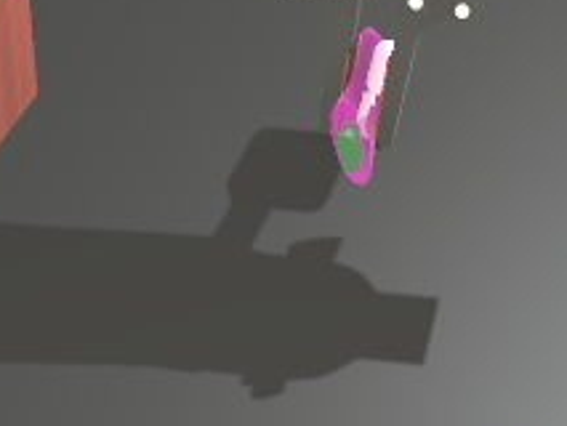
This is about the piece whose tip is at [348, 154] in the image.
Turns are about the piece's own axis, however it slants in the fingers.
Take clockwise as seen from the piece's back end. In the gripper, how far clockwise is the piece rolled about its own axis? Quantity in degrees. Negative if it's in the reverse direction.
19
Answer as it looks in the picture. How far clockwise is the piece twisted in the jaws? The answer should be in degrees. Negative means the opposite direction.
-19
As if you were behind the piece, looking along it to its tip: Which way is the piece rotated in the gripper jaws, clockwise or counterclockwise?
clockwise
